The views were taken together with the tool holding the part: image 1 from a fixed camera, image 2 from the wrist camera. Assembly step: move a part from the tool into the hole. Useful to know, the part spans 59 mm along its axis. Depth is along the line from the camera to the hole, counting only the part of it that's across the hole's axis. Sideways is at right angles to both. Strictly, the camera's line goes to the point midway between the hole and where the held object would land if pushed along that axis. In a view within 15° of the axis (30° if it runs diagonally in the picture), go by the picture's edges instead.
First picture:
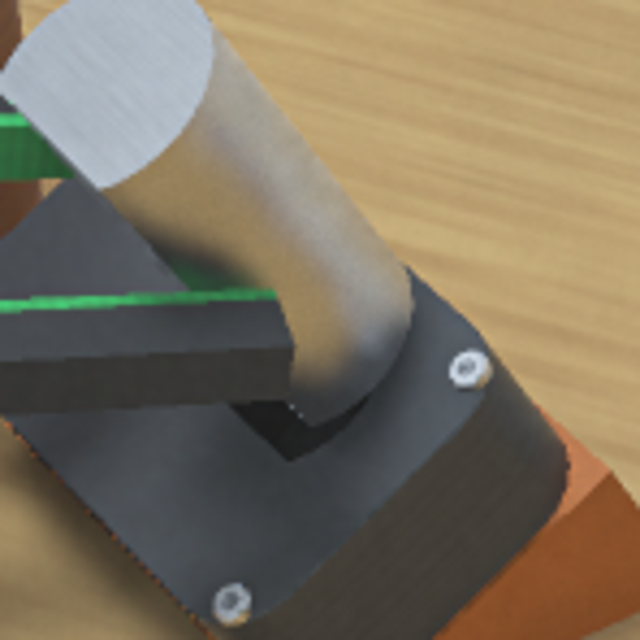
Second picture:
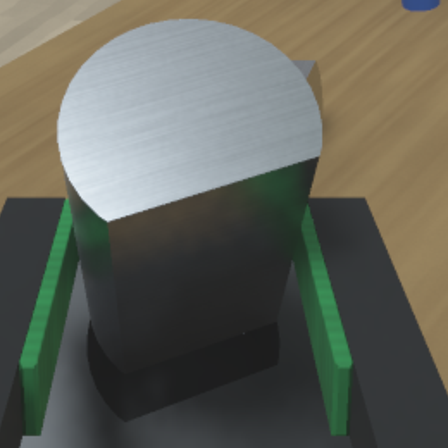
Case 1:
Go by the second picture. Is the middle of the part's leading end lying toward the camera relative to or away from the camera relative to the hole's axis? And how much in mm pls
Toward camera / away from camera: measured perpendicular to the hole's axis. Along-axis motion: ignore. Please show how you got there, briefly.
The second picture: tip at (183, 295), hole at (183, 338)
The first picture: tip at (307, 331), hole at (284, 366)
Let g be the gap along the axis, d the offset away from the second picture's camera, and s the offset to the right in the second picture
s ≈ 0.0 mm
In the second picture it looks 7.2 mm out along the axis: 0.32 g + 0.95 d = 7.2
In the first picture it looks 1.5 mm out along the axis: 0.7 g - 0.2 d - 0.68 s = 1.5
Solving: g = 3.9 mm, d = 6.3 mm
So: away, 6.3 mm
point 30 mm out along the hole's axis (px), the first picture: (182, 250)
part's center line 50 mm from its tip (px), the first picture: (133, 126)
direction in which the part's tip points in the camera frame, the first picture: [0.35, 0.38, 0.86]
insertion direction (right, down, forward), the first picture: [0.35, 0.39, 0.85]
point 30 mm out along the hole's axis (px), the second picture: (183, 272)
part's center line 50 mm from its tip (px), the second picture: (188, 157)
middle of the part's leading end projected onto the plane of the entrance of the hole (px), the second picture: (183, 304)
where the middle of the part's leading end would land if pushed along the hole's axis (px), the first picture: (320, 346)
